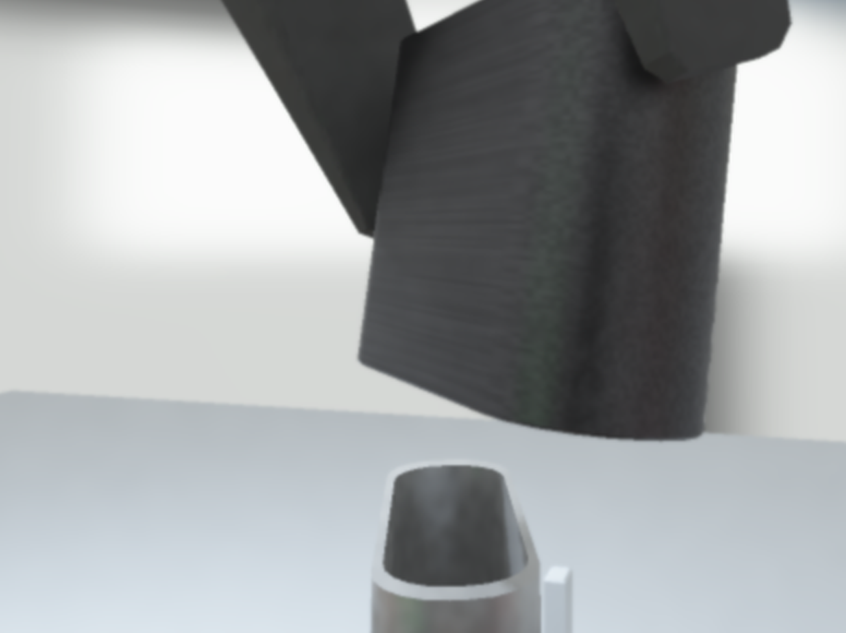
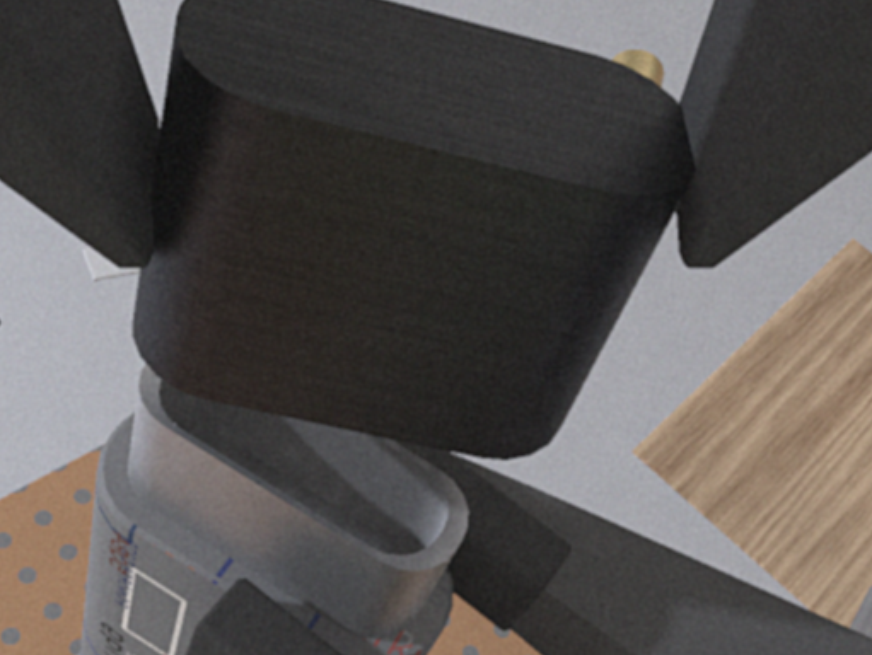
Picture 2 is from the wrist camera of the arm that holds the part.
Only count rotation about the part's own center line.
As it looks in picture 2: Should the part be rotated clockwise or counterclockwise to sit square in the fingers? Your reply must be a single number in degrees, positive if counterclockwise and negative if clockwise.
3.3
